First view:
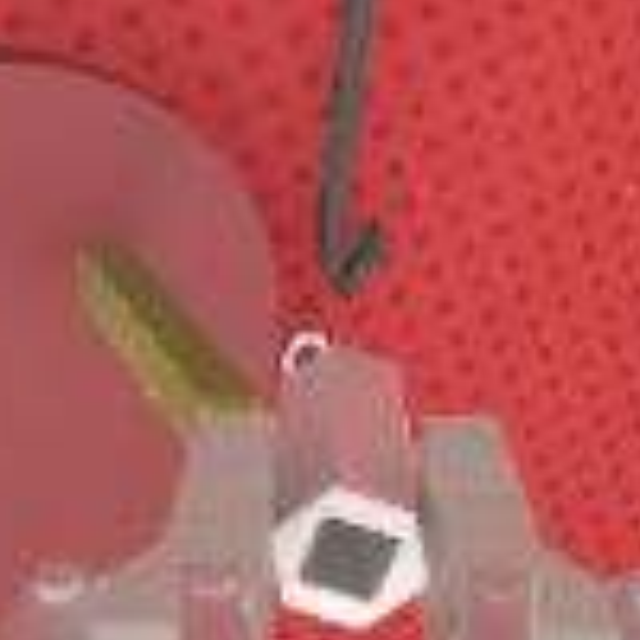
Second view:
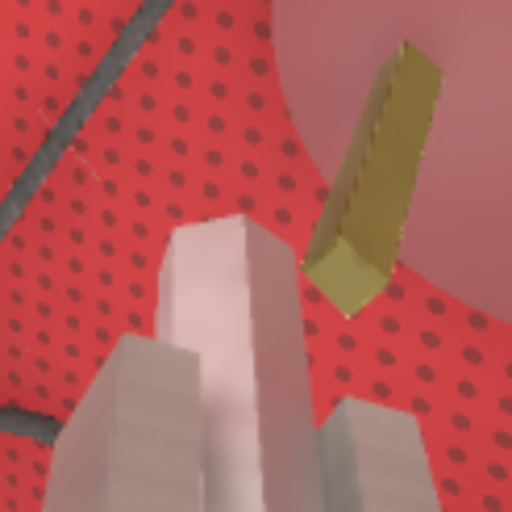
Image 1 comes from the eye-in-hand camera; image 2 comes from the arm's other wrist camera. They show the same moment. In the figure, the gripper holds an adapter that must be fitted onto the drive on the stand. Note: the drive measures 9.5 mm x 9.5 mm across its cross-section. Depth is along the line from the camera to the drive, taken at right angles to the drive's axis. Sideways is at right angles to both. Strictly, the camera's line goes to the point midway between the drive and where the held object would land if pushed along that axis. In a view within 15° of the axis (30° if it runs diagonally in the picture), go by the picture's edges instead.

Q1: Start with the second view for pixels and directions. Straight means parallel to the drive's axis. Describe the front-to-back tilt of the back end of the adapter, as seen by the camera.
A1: Leaning away from the camera
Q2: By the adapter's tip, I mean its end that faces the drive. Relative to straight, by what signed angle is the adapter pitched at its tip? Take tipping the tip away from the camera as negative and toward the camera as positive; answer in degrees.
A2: +6°
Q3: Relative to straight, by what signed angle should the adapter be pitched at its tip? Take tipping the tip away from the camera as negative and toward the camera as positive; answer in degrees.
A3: -6°
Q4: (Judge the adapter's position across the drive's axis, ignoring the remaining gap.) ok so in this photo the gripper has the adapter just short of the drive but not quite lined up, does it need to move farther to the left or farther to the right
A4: farther to the right
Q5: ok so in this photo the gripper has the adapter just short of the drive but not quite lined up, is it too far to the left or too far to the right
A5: too far to the left
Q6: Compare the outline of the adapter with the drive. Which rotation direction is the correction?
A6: Counterclockwise
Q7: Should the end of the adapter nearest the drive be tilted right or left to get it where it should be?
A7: right
